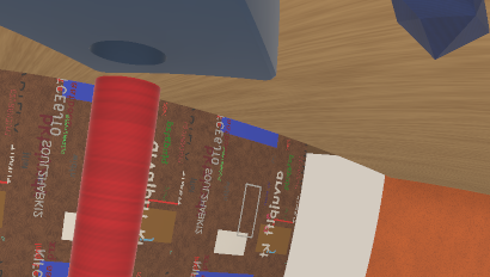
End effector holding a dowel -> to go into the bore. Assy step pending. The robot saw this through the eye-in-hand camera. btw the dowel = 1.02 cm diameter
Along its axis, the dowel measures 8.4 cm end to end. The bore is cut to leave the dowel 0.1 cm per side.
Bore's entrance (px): [128, 53]
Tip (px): [128, 84]
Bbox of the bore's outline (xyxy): [89, 40, 167, 65]
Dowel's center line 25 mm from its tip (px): [105, 241]
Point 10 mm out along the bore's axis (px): [120, 113]
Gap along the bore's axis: 5 mm
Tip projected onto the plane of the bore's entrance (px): [132, 53]

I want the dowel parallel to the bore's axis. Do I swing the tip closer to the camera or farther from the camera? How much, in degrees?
Closer, 0.1°

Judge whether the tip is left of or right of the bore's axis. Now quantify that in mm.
Right, 1 mm

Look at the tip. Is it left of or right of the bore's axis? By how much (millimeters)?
Right, 1 mm
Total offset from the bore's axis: 1 mm
